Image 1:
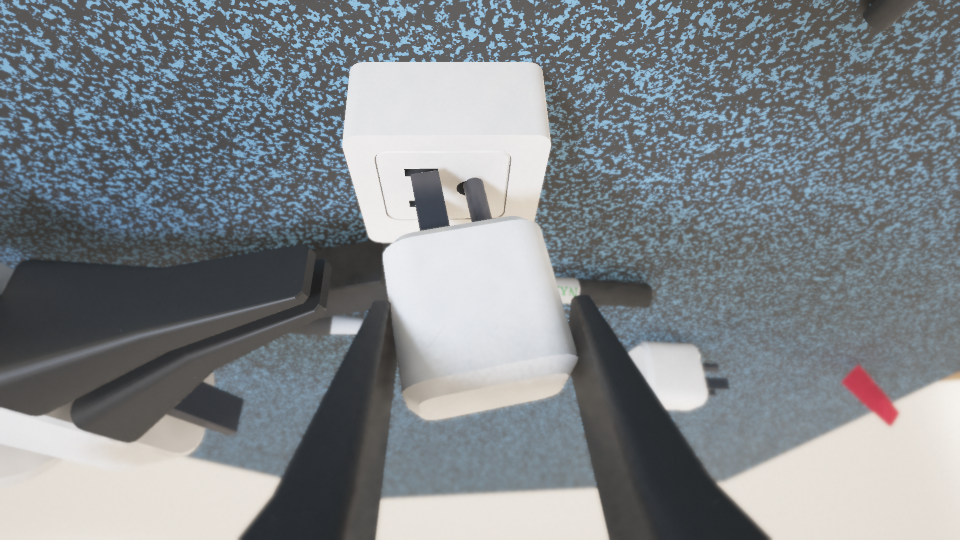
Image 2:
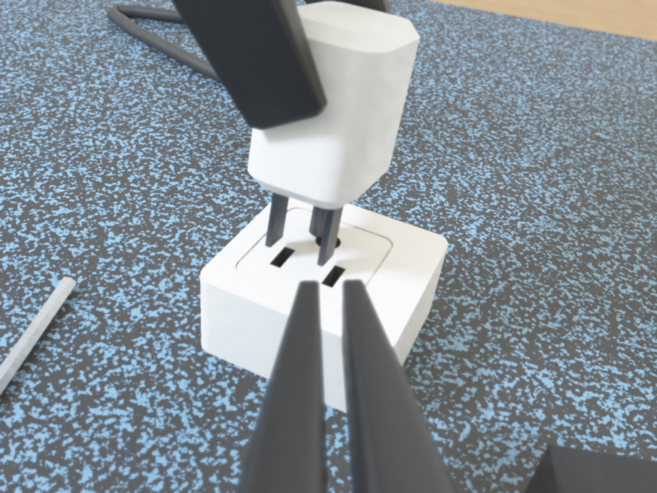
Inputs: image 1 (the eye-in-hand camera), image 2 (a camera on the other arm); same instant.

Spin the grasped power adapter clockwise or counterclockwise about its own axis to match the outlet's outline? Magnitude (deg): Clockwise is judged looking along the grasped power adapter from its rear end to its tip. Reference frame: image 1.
clockwise, 1 degree

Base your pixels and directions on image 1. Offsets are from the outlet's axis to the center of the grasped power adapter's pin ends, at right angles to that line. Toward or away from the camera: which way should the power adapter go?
Away from the camera

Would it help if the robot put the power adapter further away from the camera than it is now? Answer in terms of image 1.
Yes

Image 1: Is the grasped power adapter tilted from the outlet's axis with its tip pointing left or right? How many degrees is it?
left, 10 degrees

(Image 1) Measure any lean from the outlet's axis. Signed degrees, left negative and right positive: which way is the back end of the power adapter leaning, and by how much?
+10°
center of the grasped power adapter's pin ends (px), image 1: (448, 186)
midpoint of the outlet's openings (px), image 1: (444, 188)
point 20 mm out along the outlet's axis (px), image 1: (444, 262)
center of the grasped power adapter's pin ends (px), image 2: (308, 243)
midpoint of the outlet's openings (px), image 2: (317, 254)
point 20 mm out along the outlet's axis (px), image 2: (326, 179)
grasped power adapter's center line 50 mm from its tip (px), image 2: (349, 19)
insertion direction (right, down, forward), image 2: [-0.11, 0.79, 0.60]
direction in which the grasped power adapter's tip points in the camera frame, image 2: [-0.17, 0.87, 0.47]
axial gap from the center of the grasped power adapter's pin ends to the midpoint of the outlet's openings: 1 mm
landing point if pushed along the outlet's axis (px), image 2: (307, 248)
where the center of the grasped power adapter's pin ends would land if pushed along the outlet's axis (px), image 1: (448, 181)

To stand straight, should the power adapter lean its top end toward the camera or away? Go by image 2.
toward

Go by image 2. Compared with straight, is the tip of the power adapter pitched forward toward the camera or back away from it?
The tip is pitched forward toward the camera.
